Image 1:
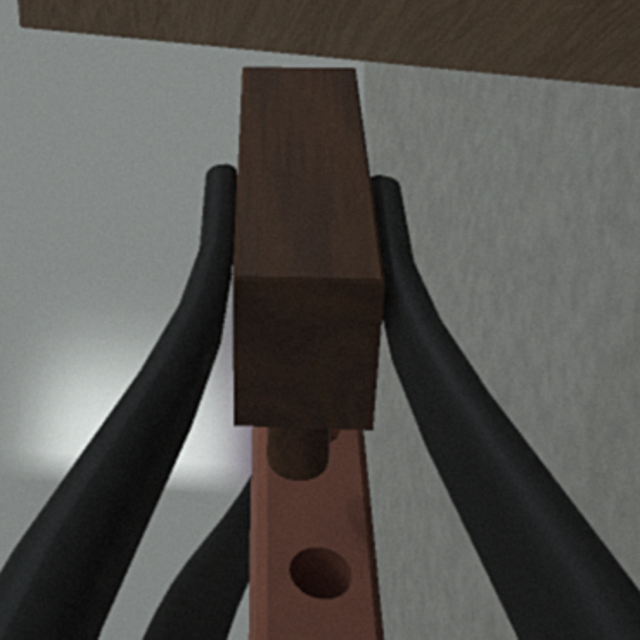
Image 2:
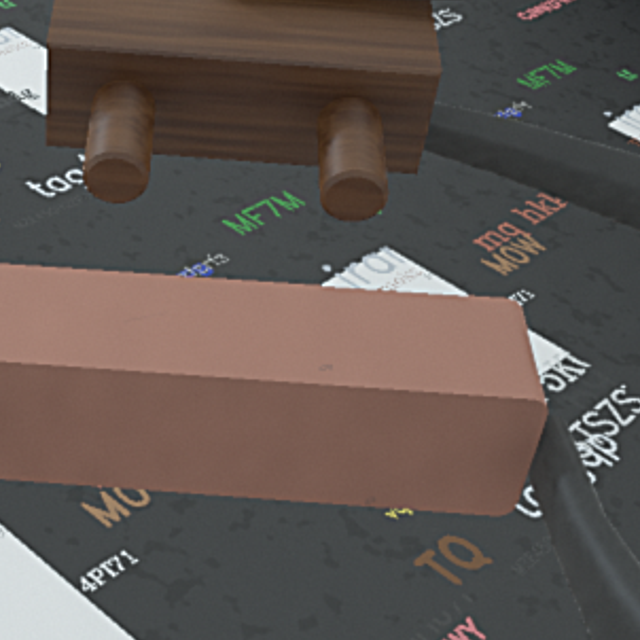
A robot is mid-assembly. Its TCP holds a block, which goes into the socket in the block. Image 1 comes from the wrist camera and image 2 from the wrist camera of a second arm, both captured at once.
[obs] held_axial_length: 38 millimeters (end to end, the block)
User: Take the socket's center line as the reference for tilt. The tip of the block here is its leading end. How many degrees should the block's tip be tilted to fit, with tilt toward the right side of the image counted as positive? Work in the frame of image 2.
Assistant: 2°
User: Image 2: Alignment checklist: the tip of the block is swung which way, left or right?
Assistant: left
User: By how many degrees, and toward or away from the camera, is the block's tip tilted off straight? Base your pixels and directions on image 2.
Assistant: 4 degrees, away from the camera.
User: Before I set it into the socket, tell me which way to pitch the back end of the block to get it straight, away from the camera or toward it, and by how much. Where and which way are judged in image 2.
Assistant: Away from the camera by 4°
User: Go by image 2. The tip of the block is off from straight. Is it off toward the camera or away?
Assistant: away
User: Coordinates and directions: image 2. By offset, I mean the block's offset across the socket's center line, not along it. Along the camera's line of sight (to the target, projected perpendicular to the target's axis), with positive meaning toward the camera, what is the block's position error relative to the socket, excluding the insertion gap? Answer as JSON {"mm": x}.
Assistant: {"mm": 5.1}
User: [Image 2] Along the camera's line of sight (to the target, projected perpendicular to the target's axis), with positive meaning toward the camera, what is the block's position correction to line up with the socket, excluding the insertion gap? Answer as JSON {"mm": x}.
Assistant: {"mm": -5.1}
